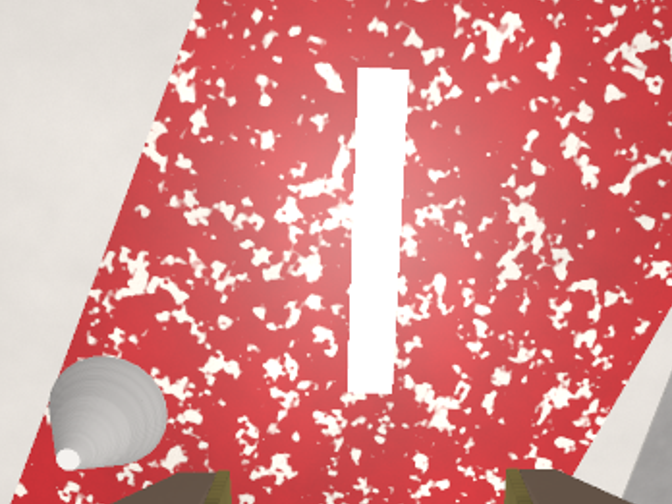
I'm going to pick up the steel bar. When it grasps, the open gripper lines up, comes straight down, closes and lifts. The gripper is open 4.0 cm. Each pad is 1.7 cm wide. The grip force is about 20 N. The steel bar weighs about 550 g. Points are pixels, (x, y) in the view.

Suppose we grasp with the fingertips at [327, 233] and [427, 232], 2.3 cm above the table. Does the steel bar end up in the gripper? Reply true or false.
true
